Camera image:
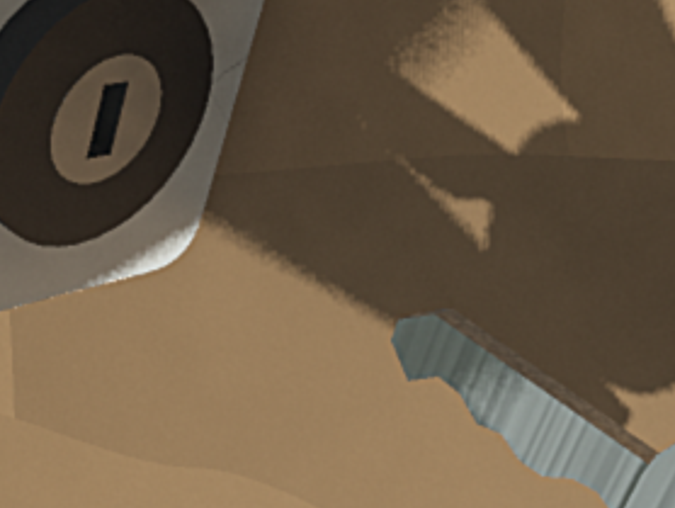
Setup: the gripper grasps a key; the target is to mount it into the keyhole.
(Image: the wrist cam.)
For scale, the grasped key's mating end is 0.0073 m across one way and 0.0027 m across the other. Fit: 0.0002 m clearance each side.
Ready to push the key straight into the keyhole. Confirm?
Yes. It's lined up and straight, so push it straight in.
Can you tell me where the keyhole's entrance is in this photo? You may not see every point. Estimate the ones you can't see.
(107, 120)
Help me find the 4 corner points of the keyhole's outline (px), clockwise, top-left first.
(103, 84), (128, 80), (110, 154), (85, 159)
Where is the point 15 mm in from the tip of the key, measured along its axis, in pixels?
(536, 420)
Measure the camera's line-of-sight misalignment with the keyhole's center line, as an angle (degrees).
55°
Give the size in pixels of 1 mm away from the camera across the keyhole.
6.9
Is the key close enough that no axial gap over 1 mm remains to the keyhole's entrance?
No
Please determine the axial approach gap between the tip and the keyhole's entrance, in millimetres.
36 mm
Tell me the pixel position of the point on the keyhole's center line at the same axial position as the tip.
(403, 326)
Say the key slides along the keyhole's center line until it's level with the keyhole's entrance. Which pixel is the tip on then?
(106, 119)
